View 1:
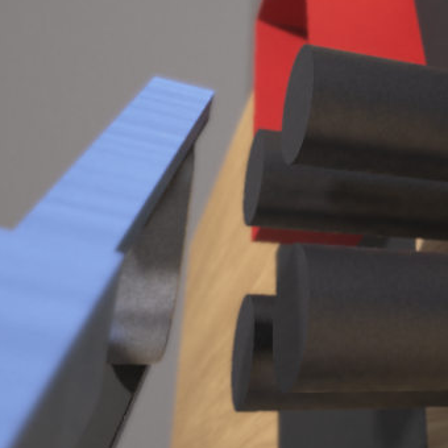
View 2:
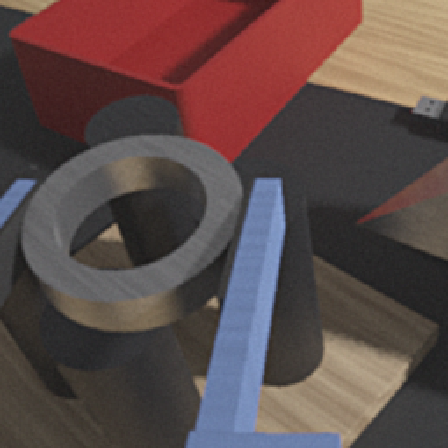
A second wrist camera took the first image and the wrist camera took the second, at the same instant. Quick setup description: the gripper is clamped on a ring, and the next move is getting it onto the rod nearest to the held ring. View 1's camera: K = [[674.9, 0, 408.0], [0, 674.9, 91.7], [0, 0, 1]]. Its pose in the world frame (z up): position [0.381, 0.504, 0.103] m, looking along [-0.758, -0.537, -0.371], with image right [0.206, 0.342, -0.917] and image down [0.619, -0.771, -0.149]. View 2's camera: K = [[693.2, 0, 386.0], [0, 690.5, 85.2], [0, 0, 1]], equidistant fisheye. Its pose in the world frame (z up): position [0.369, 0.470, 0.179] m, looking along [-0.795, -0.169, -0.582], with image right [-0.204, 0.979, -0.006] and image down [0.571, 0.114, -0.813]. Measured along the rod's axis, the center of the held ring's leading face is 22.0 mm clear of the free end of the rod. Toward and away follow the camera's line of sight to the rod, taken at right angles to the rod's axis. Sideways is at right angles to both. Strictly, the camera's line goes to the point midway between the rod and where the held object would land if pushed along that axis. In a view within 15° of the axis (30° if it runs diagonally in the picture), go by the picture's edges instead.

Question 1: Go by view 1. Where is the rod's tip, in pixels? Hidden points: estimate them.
(289, 315)

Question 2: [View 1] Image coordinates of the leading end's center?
(175, 237)

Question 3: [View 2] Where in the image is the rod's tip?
(99, 316)

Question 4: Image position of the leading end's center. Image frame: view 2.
(140, 241)

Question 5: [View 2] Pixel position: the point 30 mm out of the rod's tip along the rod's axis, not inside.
(48, 210)

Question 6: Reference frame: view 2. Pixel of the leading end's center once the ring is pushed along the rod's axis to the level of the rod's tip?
(169, 316)

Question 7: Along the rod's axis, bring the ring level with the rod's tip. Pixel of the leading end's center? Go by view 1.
(307, 246)
